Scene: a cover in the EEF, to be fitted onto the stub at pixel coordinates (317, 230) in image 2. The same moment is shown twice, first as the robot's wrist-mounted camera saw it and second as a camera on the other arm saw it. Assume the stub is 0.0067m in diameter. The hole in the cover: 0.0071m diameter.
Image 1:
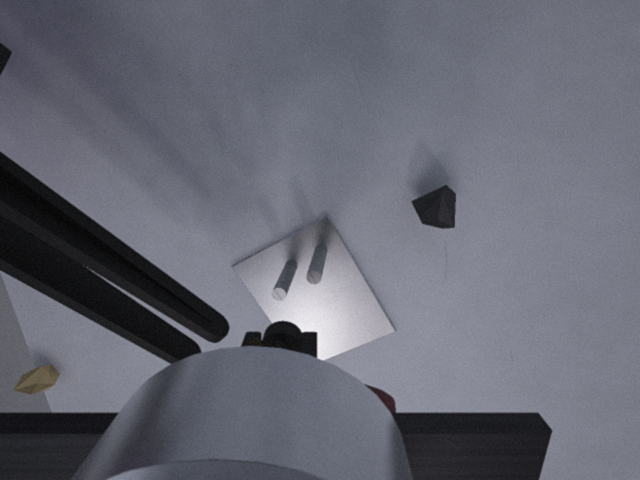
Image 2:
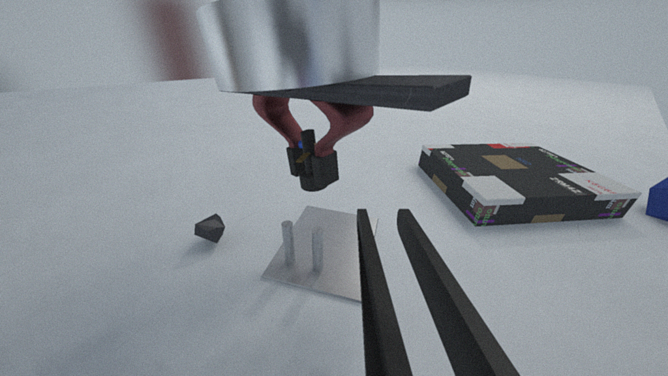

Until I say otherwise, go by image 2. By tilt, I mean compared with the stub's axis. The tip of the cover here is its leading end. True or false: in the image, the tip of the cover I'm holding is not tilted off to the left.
True
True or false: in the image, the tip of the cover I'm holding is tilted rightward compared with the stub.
True
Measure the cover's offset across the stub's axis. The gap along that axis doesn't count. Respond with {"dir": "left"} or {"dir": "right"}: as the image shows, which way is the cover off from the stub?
{"dir": "left"}
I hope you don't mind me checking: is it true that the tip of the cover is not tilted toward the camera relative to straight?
No
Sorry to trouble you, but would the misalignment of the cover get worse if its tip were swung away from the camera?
No
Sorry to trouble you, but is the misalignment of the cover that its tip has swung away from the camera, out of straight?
No
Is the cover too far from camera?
Yes
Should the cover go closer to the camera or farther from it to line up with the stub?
Closer
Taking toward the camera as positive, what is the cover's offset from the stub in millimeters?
-8 mm
